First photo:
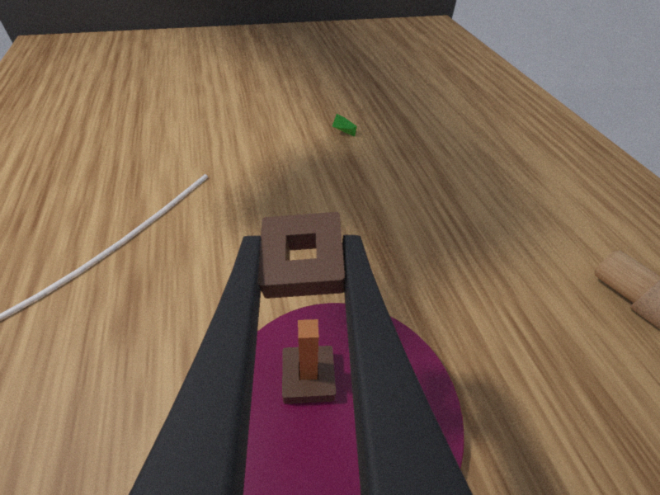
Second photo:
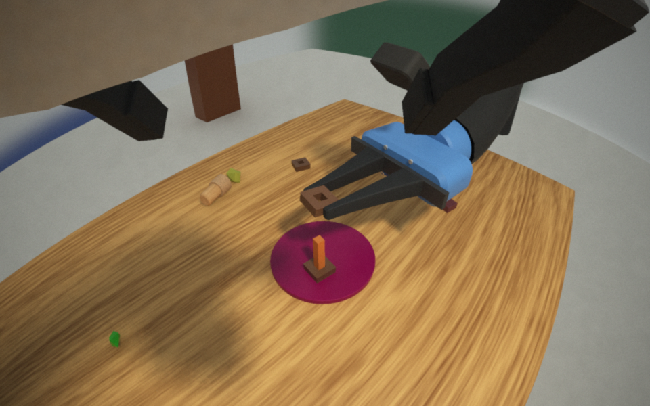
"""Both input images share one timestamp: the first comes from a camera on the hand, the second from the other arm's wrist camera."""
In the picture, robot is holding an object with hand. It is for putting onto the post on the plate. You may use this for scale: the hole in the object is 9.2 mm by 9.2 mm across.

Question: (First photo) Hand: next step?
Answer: Swing the object's top 6° to the right and 7° away from the viewer, pivoting on its bottom. Move the object 1.2 mm to the right and 0.6 mm away from the viewer. Then slide it straight on.
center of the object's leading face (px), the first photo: (304, 261)
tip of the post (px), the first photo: (308, 328)
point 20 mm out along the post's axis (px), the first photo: (308, 300)
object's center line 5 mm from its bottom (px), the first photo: (302, 252)
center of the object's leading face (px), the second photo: (318, 204)
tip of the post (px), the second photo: (318, 239)
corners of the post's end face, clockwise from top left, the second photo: (312, 238), (319, 235), (324, 239), (317, 243)
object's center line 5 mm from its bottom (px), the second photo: (319, 200)
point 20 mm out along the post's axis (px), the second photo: (318, 223)
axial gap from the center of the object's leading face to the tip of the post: 42.9 mm
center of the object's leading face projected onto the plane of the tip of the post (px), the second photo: (319, 239)
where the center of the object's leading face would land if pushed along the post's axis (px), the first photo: (305, 329)

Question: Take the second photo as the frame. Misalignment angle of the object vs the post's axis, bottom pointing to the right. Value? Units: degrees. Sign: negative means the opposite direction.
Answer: -9

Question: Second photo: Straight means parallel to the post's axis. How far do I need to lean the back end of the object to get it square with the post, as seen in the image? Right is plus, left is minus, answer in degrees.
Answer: -9°
